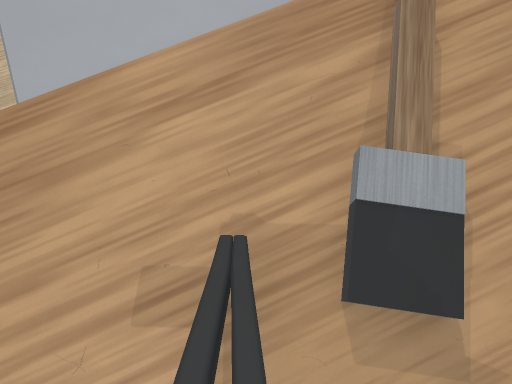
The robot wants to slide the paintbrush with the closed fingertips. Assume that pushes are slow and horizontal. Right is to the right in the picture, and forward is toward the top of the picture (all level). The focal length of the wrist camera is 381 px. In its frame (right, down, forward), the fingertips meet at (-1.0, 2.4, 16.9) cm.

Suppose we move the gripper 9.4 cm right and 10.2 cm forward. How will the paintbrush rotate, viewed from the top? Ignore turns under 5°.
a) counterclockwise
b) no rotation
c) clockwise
c
